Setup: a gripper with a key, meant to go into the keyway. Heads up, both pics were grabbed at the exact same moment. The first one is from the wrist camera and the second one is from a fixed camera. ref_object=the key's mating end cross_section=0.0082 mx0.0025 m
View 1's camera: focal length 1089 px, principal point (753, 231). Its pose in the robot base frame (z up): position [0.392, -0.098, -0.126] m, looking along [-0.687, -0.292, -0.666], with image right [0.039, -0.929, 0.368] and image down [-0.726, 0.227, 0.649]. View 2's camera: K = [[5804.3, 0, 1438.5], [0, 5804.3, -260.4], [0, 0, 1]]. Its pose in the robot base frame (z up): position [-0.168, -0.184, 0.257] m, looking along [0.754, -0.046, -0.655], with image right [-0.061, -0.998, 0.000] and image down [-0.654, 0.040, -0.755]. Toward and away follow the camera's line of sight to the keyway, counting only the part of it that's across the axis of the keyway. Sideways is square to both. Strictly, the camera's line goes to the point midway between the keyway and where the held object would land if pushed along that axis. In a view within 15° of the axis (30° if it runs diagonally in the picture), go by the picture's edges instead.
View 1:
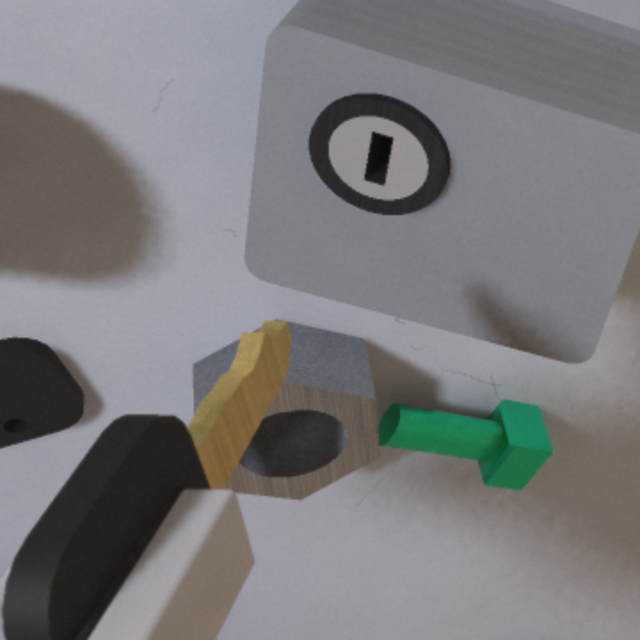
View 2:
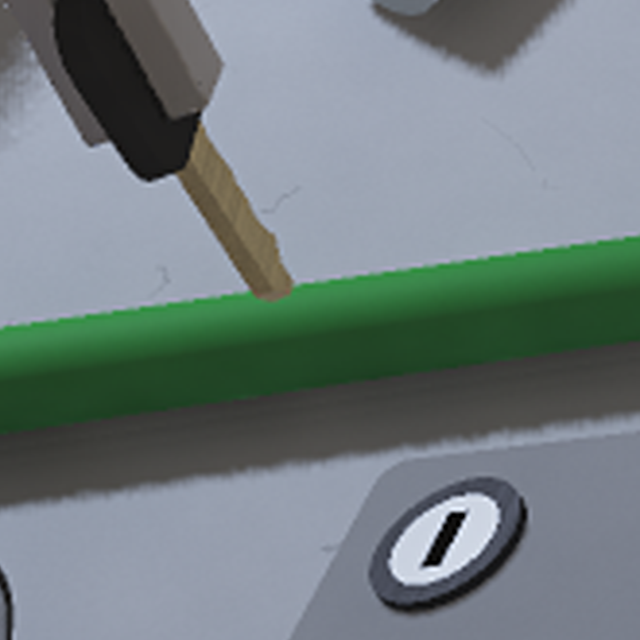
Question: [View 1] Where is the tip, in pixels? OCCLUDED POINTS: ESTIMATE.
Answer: (278, 329)
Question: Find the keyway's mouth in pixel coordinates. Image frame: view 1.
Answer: (378, 159)
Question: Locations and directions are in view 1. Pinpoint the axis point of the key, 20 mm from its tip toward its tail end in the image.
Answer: (203, 454)
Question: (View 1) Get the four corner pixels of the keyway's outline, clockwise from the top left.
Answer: (372, 131), (393, 137), (384, 186), (363, 179)
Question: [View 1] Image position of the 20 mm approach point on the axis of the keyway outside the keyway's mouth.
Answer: (332, 240)
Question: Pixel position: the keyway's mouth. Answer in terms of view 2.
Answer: (444, 539)
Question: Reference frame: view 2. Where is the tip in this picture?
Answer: (282, 292)
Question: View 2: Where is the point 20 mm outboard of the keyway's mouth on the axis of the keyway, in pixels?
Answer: (360, 419)
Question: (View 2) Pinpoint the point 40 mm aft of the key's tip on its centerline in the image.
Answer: (108, 22)
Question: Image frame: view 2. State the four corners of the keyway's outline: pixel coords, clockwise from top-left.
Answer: (448, 513), (469, 510), (440, 566), (419, 568)
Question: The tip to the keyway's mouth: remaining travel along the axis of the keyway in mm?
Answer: 39.2 mm
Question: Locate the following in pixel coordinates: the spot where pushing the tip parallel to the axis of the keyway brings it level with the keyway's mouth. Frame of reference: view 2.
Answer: (449, 529)
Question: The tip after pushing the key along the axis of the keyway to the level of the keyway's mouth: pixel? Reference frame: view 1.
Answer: (380, 150)
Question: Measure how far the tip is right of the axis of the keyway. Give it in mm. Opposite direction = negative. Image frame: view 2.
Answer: 1.1
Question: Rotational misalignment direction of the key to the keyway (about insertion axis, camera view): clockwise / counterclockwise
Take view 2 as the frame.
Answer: counterclockwise
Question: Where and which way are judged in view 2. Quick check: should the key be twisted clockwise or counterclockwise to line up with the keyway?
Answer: clockwise
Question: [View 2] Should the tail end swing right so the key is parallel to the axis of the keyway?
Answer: no
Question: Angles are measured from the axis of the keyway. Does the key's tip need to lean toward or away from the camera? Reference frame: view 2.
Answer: It needs to lean away from the camera.
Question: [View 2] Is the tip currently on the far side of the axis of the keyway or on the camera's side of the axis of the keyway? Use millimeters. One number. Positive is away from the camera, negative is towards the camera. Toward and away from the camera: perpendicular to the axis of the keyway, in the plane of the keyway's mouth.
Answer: 1.0
